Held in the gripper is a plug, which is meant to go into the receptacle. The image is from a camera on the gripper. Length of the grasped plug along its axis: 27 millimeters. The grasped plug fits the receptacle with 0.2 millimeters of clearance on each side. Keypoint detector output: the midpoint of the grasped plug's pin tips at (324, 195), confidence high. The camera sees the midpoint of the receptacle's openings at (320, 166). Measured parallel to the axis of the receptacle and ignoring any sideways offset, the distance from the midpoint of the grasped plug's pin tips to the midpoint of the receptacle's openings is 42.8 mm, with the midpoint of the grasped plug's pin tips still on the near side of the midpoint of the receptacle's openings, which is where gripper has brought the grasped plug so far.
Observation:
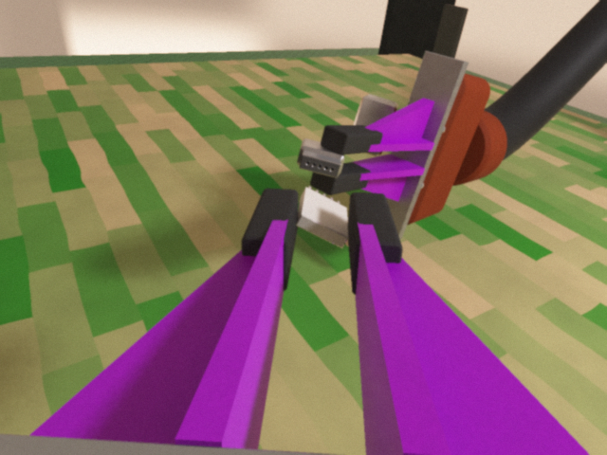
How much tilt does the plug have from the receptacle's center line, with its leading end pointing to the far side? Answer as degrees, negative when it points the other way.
0
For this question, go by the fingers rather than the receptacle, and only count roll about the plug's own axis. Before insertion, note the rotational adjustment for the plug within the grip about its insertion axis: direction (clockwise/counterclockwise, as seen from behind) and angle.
Counterclockwise, 26°
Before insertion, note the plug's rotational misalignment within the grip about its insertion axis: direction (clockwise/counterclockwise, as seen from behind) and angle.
Clockwise, 26°
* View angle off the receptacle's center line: 16°
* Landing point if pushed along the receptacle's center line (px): (325, 159)
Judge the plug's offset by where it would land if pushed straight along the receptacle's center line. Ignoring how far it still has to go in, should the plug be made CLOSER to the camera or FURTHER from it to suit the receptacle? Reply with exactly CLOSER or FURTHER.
FURTHER
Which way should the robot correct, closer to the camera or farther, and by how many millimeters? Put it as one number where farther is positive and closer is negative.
+3.2 mm
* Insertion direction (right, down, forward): [0.04, -0.42, 0.91]
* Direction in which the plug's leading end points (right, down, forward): [0.04, -0.42, 0.91]
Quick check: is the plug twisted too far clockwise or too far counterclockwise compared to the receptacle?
clockwise
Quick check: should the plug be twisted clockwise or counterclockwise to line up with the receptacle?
counterclockwise
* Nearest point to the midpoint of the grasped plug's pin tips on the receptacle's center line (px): (316, 204)
